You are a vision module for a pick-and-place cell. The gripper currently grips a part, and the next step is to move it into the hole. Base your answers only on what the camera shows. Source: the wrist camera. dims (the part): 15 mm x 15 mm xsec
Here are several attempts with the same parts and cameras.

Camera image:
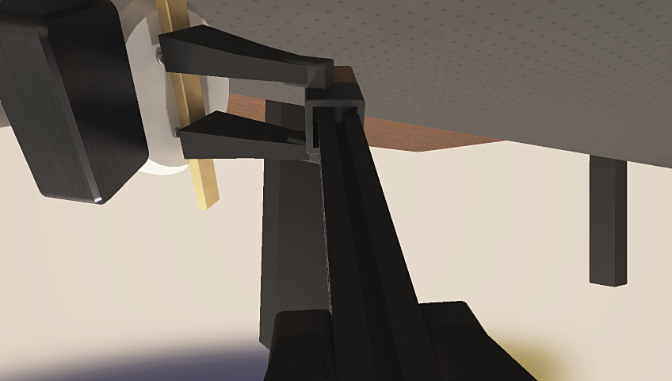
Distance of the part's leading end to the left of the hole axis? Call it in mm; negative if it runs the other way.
-1
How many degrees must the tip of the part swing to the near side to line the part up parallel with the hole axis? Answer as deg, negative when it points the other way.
0.0
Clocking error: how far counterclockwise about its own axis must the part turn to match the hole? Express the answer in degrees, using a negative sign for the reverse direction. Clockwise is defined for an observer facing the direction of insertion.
-1.5
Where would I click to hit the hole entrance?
(334, 127)

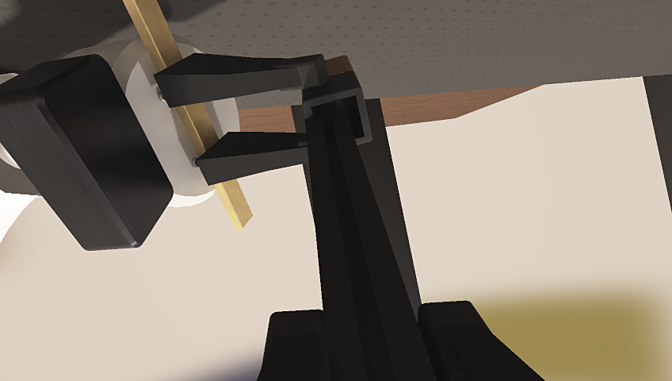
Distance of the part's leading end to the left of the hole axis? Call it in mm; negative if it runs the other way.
+4
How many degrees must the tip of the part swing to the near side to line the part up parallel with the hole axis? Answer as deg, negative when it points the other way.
-0.5
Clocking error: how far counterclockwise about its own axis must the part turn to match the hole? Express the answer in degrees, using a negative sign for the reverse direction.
-0.5
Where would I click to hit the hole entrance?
(338, 122)
